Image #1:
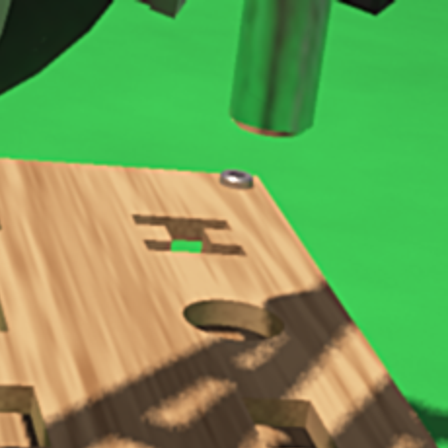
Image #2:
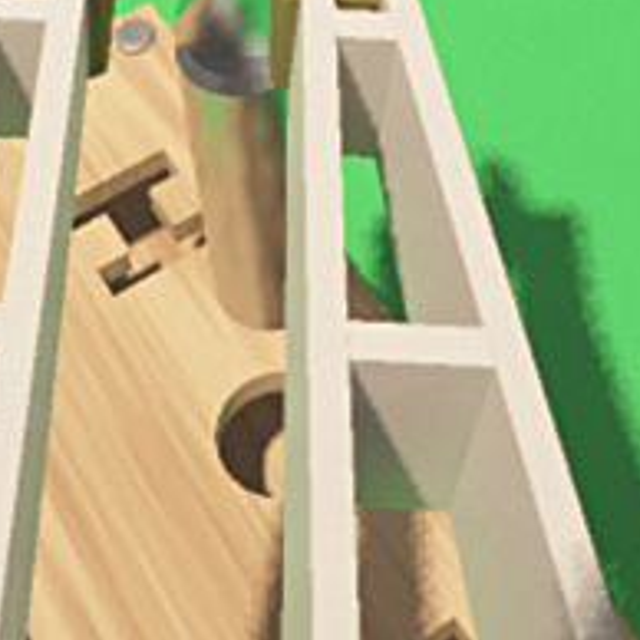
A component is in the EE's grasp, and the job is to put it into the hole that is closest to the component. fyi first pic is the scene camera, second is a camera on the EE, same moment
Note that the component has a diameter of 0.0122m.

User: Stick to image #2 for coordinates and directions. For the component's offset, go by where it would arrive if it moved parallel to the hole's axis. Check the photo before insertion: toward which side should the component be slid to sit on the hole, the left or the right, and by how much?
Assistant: The left, 1 mm
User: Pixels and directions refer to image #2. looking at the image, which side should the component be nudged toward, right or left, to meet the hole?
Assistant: left
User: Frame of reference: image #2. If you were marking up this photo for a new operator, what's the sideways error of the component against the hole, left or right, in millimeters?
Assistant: Right, 1 mm
